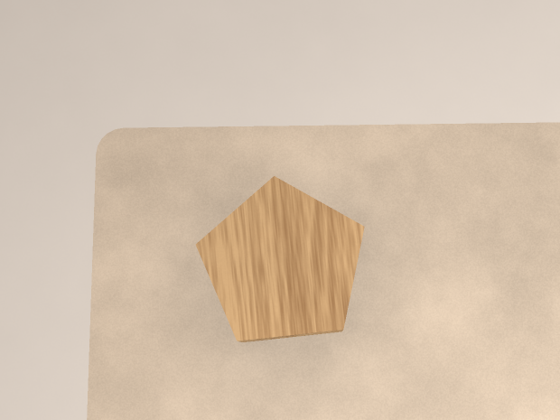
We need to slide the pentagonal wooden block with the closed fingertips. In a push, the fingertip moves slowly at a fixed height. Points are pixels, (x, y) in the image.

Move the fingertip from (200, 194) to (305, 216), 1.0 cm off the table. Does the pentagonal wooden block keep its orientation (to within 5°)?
No.
